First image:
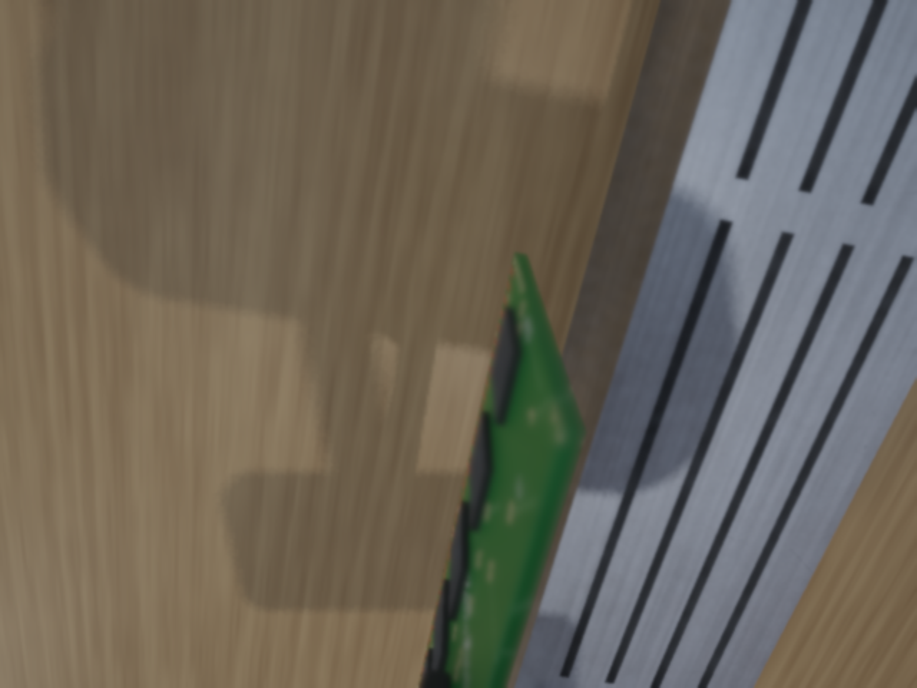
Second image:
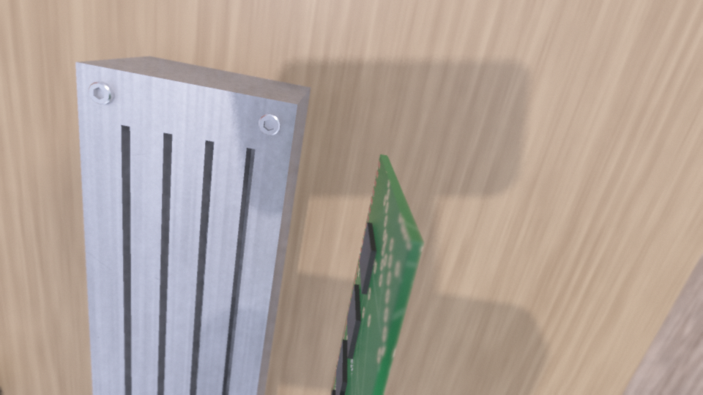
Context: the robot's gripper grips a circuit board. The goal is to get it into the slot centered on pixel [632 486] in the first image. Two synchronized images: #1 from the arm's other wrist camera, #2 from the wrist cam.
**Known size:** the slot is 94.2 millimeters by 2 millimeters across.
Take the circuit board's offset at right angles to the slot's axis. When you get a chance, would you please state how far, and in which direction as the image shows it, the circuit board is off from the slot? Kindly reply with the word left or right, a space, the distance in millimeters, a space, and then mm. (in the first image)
left 30.1 mm
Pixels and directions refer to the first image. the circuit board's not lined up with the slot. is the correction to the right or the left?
to the right
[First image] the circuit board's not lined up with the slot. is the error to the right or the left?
to the left
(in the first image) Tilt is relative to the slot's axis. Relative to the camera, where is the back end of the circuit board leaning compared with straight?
Away from the camera
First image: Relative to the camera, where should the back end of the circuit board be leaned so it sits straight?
Toward the camera
